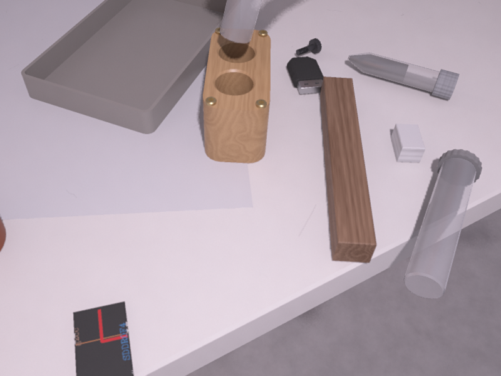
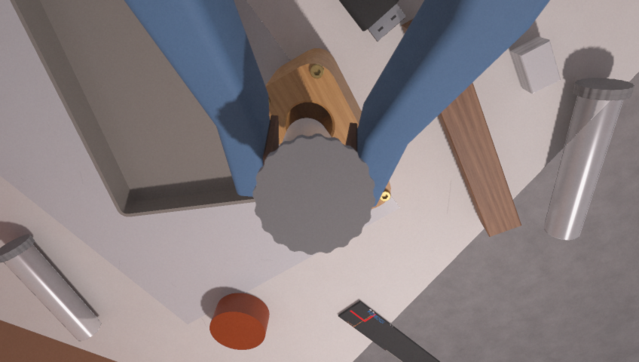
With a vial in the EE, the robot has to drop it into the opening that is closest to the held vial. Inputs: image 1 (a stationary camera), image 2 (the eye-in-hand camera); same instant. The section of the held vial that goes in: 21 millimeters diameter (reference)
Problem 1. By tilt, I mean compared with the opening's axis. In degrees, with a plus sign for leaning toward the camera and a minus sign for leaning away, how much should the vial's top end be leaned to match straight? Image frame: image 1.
+10°

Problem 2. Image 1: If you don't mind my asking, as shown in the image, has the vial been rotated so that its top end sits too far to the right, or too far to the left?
Its top end sits 13° too far to the right.

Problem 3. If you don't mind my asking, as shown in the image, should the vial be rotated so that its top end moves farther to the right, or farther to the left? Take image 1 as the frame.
Its top end should move 13° farther to the left.

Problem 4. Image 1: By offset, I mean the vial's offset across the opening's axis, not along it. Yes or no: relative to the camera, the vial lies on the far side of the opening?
No

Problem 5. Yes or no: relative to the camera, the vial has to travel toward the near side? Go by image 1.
No

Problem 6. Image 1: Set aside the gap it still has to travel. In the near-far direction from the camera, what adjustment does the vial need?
Move it farther from the camera.

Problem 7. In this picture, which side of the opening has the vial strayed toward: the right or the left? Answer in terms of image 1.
It has strayed toward the left.
